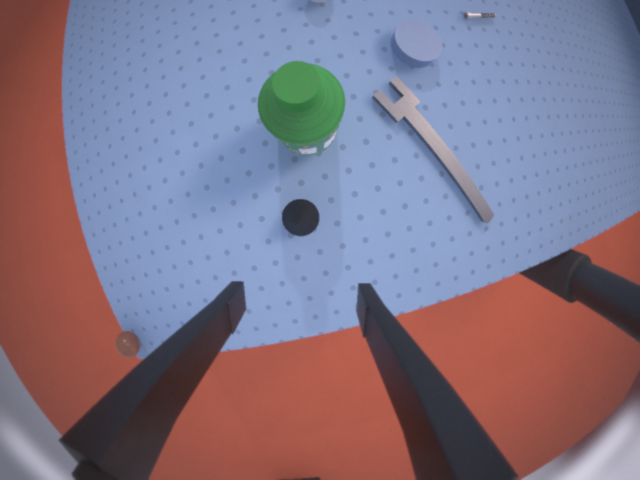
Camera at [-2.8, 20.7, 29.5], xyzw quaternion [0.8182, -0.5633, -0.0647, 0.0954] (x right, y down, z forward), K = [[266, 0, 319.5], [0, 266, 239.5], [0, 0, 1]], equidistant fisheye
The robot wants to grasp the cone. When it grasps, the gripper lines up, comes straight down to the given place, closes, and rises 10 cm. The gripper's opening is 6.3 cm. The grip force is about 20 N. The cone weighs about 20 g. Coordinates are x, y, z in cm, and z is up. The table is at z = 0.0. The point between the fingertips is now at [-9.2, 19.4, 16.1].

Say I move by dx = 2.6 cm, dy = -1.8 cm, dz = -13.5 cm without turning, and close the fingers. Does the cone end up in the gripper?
No.

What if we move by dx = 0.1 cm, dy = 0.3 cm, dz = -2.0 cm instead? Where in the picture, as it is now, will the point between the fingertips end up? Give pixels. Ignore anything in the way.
[299, 280]

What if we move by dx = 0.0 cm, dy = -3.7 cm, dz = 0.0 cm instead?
[361, 317]

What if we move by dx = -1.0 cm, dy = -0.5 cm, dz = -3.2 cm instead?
[305, 291]

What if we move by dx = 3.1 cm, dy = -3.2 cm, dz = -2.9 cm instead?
[366, 253]

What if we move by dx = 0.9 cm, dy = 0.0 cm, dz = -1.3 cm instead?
[306, 275]

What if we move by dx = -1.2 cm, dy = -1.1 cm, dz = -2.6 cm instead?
[312, 301]

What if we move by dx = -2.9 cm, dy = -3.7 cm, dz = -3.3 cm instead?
[338, 327]

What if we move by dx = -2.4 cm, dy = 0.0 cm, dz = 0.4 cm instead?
[286, 334]
